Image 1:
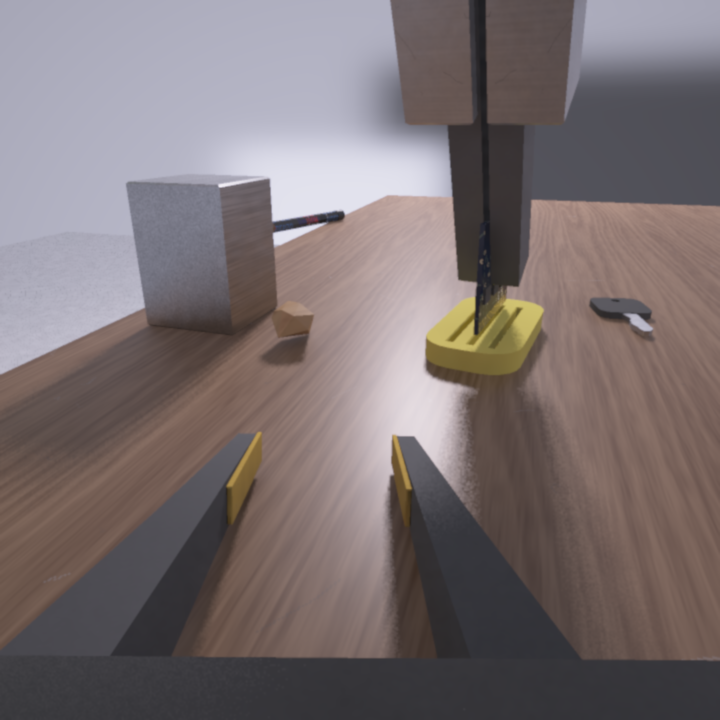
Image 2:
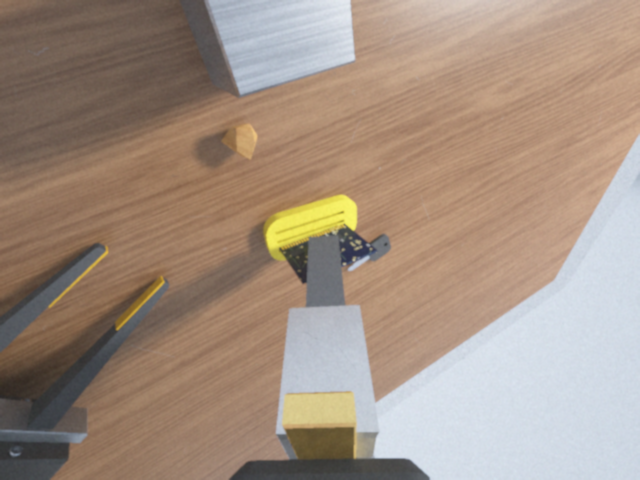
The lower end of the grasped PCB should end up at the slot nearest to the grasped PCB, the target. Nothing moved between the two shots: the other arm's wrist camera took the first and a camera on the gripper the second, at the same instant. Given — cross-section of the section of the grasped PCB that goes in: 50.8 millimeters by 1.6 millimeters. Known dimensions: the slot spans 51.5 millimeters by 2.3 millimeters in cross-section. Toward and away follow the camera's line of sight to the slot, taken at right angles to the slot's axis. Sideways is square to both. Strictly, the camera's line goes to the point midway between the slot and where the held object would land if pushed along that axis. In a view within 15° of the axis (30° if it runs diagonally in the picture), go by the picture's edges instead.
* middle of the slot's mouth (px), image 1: (487, 322)
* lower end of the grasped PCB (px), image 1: (491, 316)
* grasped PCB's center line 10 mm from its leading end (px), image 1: (493, 290)
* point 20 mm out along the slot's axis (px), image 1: (492, 272)
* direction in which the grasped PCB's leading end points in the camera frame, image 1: [0.01, 0.93, 0.36]
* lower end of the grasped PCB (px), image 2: (313, 235)
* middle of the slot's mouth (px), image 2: (312, 231)
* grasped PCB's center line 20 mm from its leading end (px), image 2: (327, 250)
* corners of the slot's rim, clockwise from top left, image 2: (276, 241), (344, 219), (344, 222), (277, 244)
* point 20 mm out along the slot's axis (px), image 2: (325, 246)
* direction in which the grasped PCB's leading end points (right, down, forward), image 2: [-0.45, -0.48, 0.75]
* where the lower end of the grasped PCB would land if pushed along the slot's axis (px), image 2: (311, 233)
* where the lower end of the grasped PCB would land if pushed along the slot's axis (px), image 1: (490, 324)
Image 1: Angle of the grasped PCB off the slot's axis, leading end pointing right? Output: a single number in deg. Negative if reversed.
1.3
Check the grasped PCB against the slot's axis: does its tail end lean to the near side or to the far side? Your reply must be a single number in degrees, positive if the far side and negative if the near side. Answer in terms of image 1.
1.7
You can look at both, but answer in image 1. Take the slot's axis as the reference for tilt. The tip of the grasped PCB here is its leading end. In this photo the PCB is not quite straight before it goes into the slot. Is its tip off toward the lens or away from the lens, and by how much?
Toward the lens, 1.7°
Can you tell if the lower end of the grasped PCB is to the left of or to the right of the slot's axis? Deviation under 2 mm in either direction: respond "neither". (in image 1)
neither
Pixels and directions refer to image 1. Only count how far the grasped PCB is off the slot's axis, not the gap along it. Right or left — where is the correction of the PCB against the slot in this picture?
Left
